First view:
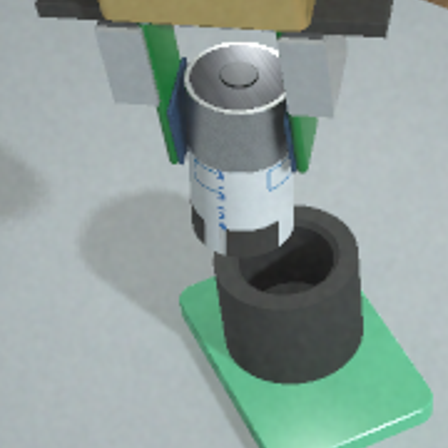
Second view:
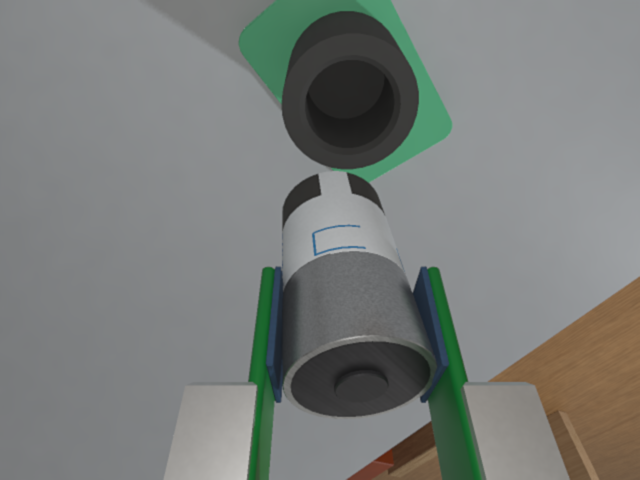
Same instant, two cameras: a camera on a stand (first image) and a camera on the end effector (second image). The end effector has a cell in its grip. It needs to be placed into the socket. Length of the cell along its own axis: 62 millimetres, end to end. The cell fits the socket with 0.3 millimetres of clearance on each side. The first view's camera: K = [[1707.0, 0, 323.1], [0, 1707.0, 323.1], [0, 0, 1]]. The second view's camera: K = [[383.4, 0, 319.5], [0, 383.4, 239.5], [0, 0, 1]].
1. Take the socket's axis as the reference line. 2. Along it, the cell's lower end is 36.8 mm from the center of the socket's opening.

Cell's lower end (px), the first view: (243, 221)
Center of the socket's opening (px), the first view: (285, 255)
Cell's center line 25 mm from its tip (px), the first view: (241, 165)
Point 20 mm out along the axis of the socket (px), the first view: (281, 214)
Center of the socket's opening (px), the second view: (349, 109)
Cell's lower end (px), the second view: (331, 214)
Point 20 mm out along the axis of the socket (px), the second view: (353, 132)
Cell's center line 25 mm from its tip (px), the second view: (340, 266)
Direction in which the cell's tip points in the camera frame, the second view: [-0.08, -0.64, 0.76]
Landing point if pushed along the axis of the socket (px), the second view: (329, 160)
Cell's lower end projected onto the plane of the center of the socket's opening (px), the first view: (253, 298)
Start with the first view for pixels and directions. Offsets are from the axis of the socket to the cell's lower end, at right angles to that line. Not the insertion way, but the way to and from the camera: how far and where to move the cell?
18 mm farther from the camera
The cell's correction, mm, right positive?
13 mm
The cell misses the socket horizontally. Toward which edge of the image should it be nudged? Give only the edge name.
right
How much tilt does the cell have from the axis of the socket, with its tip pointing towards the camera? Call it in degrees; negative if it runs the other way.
-1
